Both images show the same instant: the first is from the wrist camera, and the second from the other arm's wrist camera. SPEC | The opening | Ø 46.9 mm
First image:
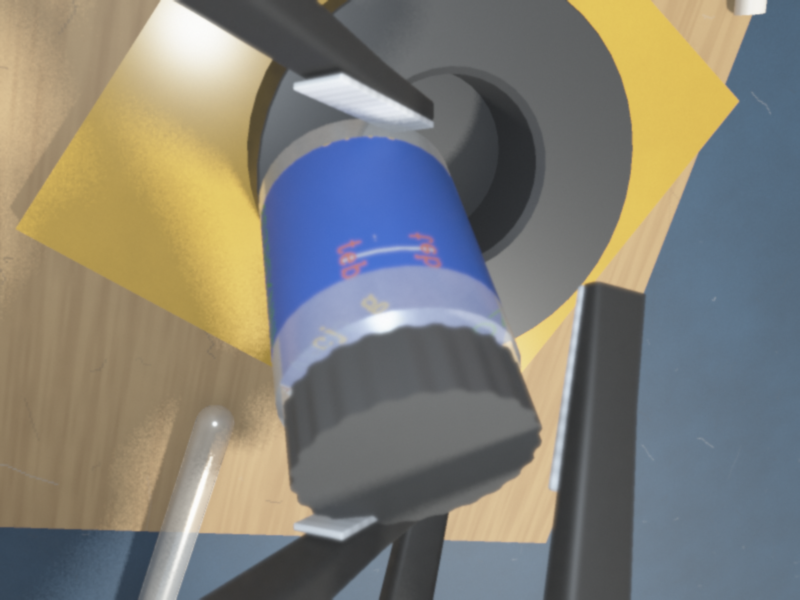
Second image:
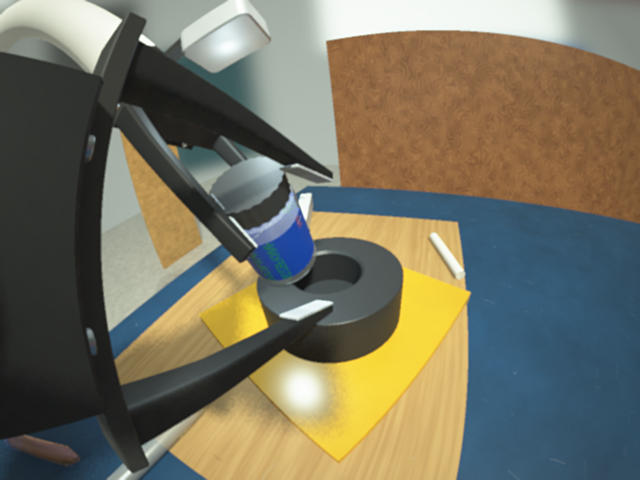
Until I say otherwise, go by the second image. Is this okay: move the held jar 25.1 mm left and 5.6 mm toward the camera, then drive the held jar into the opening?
Not yet. That move goes the wrong way. Swing the held jar's back end 9 degrees right and 24 degrees away from the camera, pivoting on its leading end. Shift the held jar 25.1 mm right and 5.6 mm toward the camera. Then guide it straight in.
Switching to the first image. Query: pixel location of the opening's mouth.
[450, 176]
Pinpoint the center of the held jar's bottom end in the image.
[355, 196]
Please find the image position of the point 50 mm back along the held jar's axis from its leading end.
[398, 380]
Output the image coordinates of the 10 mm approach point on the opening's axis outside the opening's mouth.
[465, 184]
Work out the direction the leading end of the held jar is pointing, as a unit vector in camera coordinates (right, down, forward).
[-0.19, -0.73, 0.66]
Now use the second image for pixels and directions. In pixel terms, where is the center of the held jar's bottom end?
[285, 258]
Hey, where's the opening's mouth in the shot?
[326, 269]
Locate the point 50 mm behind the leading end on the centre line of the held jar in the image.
[256, 205]
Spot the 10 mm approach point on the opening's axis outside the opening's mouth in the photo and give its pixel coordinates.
[324, 256]
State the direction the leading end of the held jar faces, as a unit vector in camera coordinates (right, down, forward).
[0.20, 0.59, 0.78]
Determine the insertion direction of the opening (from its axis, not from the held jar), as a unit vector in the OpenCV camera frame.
[0.11, 0.88, 0.46]
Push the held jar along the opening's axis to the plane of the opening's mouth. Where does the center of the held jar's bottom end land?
[288, 271]
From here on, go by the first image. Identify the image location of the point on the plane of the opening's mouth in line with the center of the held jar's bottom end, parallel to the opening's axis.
[346, 186]
